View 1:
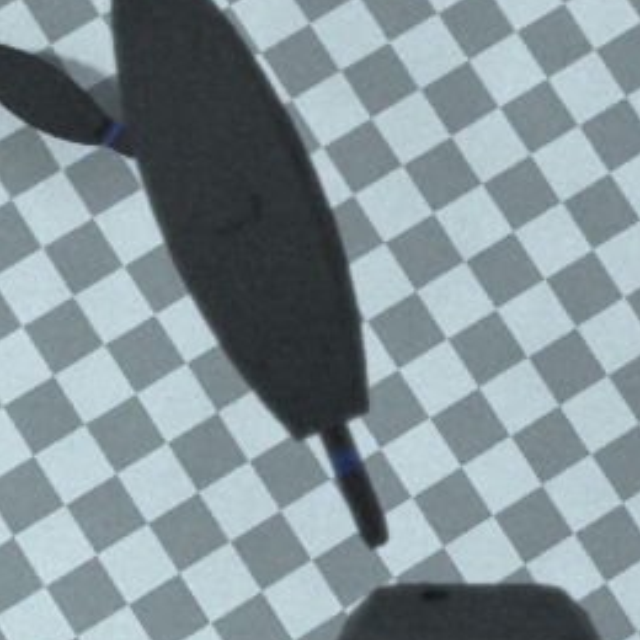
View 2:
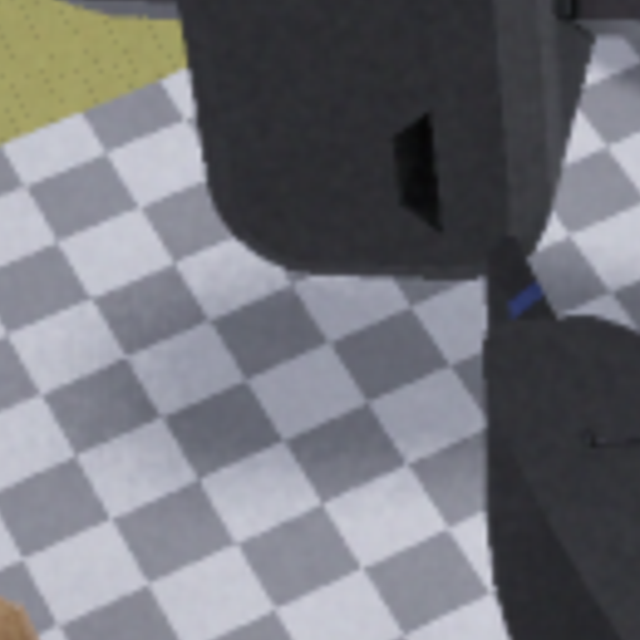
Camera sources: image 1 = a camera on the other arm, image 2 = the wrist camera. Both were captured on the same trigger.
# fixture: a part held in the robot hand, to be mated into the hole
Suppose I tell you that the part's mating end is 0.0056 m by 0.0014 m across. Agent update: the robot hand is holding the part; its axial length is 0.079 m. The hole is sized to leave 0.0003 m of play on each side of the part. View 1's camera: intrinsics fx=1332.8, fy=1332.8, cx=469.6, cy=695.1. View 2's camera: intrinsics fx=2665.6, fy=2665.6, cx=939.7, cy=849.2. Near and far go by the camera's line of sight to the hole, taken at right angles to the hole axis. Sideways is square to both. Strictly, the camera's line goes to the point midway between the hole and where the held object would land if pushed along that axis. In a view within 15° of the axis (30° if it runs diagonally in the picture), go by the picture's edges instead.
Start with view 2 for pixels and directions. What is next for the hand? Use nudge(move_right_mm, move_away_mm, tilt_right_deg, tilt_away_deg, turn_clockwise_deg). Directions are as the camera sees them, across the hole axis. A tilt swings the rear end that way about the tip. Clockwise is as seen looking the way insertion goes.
nudge(-5.1, -2.2, -20, 8, -4)

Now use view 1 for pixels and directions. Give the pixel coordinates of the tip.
x=381, y=543

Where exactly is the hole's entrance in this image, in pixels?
x=435, y=594

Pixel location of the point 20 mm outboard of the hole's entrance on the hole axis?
x=434, y=303

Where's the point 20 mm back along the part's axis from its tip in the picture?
x=273, y=279

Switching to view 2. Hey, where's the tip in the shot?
x=495, y=275

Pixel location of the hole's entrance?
x=416, y=172

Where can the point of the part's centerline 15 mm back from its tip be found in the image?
x=570, y=429

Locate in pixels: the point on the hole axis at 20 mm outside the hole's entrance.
x=343, y=388

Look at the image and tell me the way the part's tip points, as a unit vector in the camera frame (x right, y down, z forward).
[-0.35, -0.62, 0.70]

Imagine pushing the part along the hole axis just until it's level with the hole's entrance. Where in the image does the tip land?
x=503, y=244

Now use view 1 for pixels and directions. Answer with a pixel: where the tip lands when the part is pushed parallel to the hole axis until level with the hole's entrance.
x=381, y=585
